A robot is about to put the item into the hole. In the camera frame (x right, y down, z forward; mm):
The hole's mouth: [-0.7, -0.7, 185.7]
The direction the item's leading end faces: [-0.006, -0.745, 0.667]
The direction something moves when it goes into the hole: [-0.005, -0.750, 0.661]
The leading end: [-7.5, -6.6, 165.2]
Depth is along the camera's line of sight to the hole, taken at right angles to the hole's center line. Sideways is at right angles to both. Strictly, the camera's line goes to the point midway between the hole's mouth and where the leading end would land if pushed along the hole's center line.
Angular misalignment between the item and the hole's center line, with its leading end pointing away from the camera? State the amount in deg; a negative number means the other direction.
0
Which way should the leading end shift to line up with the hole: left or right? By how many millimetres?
Right, 7.4 mm
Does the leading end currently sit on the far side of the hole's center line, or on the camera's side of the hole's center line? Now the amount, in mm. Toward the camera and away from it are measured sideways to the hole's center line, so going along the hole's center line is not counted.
Camera's side, 19.2 mm
